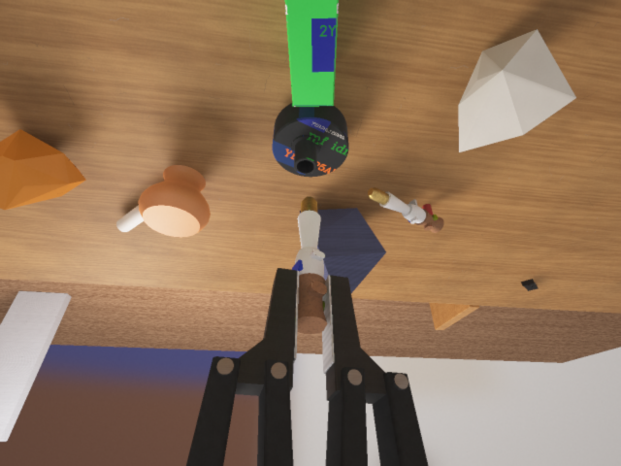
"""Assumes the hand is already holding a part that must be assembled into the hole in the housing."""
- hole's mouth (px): (305, 166)
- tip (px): (309, 200)
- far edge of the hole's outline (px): (305, 173)
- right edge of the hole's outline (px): (314, 167)
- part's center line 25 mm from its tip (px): (309, 236)
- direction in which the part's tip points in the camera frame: [0.00, -0.72, 0.70]
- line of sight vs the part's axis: 39.9°
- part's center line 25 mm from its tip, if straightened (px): (308, 242)
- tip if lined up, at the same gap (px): (304, 196)
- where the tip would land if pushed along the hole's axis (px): (309, 170)
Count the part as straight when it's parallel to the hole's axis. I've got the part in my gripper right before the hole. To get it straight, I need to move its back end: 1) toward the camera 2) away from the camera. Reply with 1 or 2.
2
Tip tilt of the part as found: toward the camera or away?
As found, the tip is tilted 10.5° away from the camera.
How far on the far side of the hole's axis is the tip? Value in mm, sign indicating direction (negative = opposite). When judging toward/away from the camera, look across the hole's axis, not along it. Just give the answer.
3.0
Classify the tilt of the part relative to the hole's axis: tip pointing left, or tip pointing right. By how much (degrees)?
0.3° left
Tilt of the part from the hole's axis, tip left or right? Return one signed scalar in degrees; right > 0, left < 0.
-0.3
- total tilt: 10.5°
